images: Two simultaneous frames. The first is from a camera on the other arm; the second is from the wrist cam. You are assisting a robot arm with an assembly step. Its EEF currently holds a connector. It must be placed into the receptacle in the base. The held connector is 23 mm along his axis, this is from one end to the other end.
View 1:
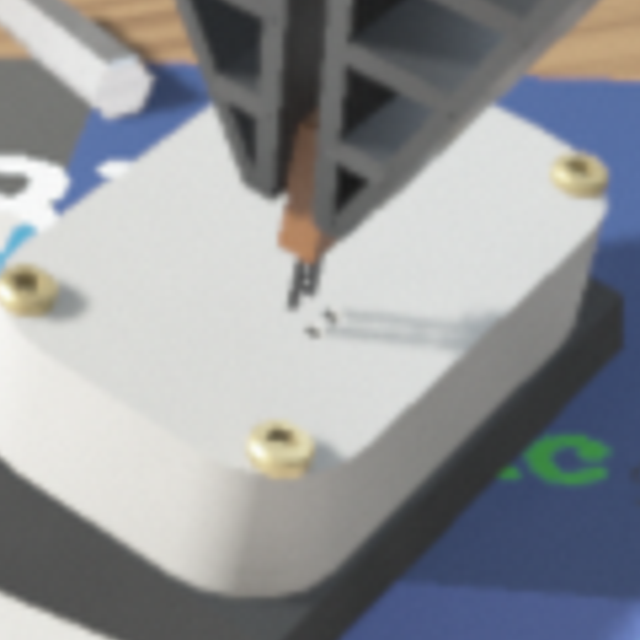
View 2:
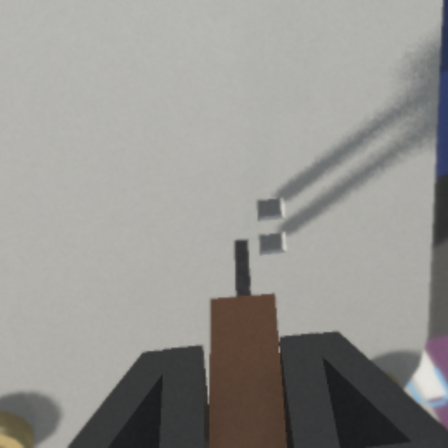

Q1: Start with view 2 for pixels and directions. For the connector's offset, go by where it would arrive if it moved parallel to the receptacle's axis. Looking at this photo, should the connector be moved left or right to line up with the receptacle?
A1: It should be moved right.
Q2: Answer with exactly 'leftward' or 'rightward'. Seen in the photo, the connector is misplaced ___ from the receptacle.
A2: leftward
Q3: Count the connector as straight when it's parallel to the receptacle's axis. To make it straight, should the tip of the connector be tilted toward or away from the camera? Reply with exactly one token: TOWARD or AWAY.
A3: TOWARD
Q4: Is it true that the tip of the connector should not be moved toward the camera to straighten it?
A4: No
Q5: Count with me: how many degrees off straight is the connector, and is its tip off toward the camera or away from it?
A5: 1.6 degrees, away from the camera.
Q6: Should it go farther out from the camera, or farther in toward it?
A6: Farther in toward the camera, 1.3 mm.
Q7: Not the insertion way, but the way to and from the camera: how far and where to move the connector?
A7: 1.3 mm closer to the camera
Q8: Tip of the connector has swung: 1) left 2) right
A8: 2
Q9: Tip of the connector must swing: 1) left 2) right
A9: 1
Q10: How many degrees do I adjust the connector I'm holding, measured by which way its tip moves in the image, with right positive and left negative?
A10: -1.6°
